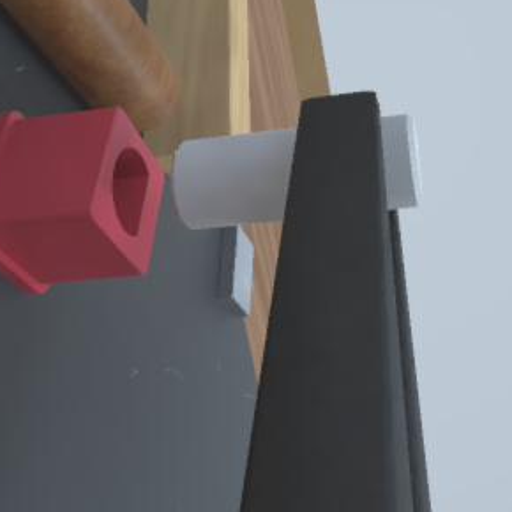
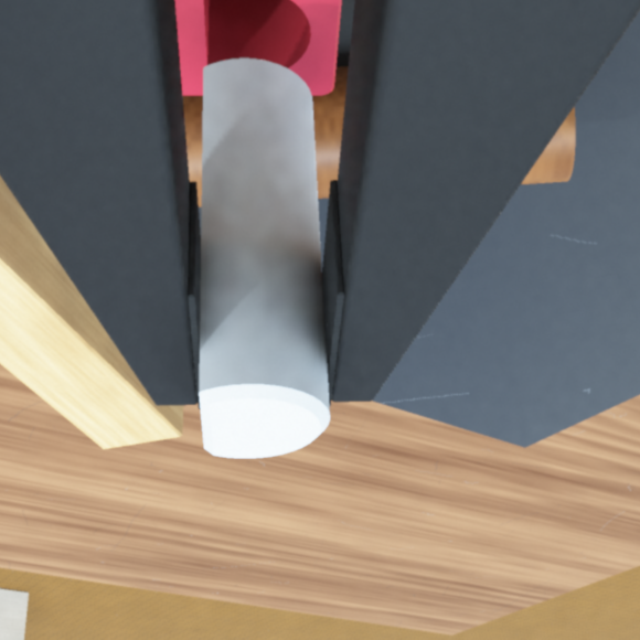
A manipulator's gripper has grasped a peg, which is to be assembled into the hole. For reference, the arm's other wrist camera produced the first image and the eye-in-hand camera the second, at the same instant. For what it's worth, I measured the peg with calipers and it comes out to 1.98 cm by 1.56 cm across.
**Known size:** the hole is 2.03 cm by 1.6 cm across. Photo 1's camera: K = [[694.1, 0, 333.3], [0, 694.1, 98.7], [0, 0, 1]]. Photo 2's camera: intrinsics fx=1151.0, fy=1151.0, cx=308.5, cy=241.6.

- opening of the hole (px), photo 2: (244, 35)
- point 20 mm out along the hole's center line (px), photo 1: (217, 182)

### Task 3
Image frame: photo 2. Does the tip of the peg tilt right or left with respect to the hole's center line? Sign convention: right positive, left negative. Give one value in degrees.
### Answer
-1
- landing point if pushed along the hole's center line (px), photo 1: (133, 191)
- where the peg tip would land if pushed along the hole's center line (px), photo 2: (244, 35)
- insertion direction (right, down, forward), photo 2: [-0.03, -0.84, 0.55]
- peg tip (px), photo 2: (244, 98)
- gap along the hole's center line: 12.5 mm
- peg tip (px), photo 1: (185, 185)
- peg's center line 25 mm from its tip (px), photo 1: (294, 173)
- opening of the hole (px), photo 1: (133, 191)
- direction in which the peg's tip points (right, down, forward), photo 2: [-0.04, -0.84, 0.55]

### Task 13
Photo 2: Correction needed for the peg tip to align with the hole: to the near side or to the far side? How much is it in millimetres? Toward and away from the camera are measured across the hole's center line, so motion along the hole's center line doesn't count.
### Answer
0.1 mm to the near side

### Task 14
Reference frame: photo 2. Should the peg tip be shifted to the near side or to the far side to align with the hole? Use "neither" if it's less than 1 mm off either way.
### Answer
neither
